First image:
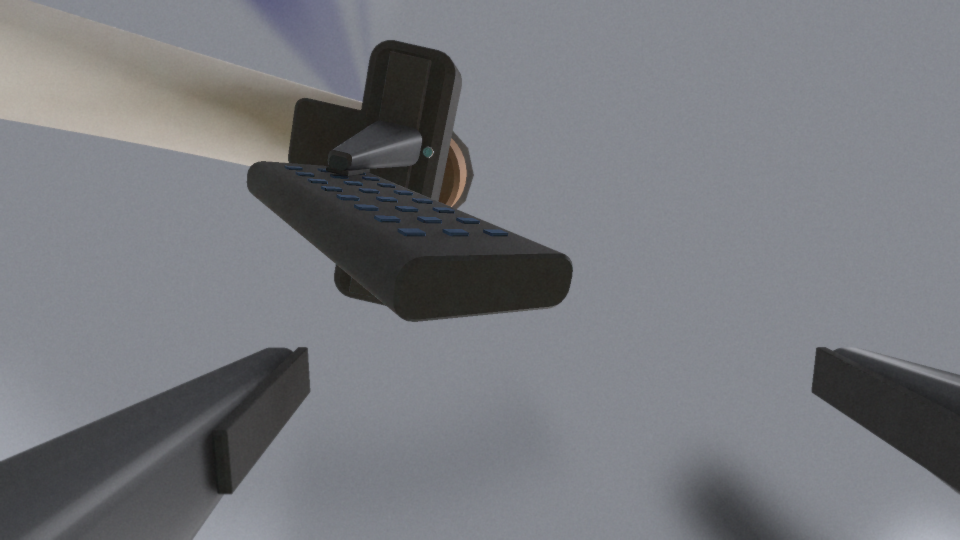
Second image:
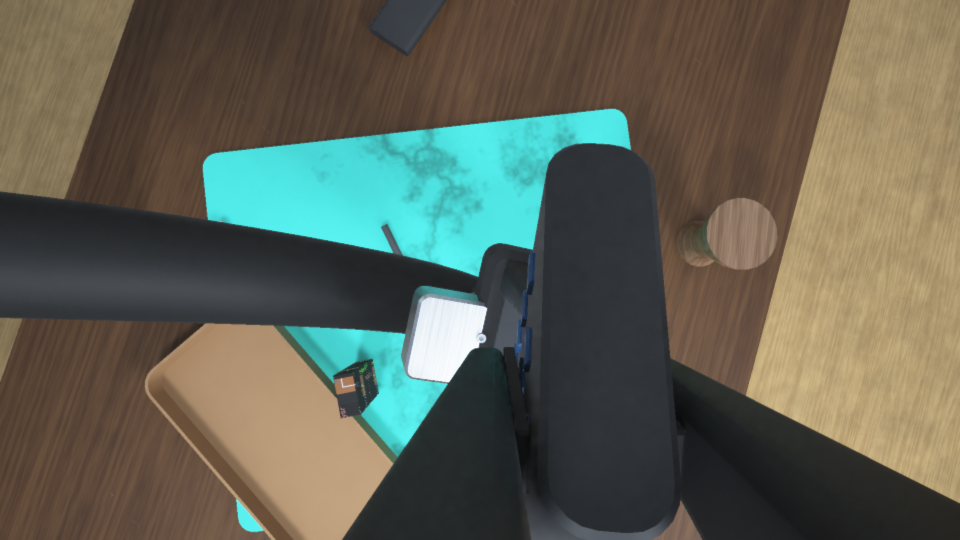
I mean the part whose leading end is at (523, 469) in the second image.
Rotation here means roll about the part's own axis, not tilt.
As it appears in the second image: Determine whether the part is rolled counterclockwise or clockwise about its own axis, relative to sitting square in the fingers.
clockwise

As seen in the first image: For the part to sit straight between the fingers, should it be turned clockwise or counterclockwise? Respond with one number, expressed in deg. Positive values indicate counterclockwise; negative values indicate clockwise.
-5

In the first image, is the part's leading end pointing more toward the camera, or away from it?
toward

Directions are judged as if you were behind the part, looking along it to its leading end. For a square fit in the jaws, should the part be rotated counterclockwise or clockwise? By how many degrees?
counterclockwise, 5 degrees
